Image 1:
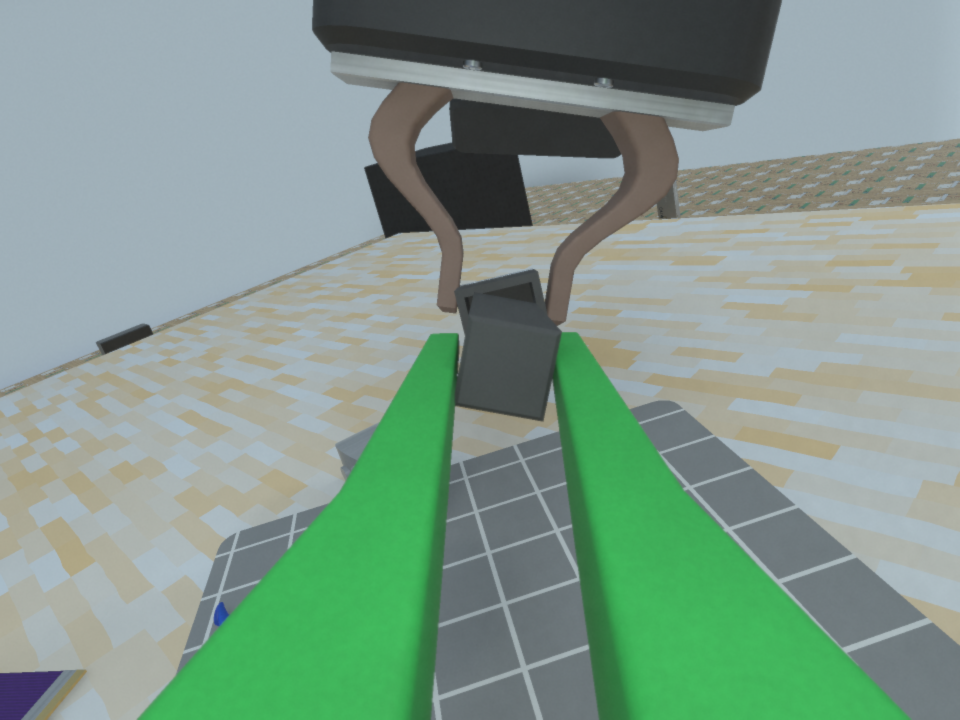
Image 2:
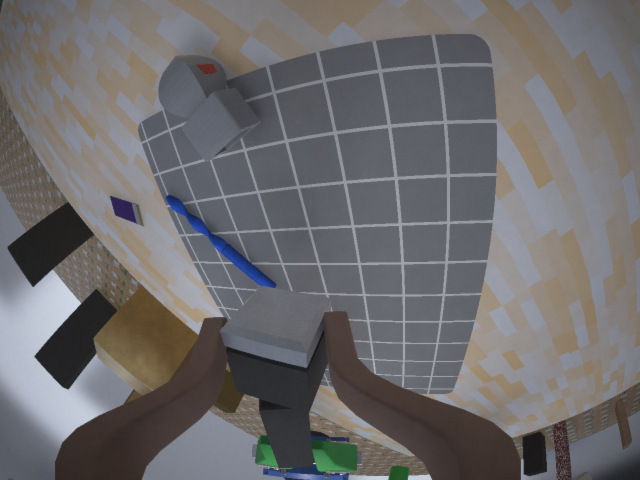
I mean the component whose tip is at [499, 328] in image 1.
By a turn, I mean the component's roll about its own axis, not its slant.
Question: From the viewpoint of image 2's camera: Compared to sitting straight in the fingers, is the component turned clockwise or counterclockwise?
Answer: Counterclockwise
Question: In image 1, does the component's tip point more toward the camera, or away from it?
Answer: Away
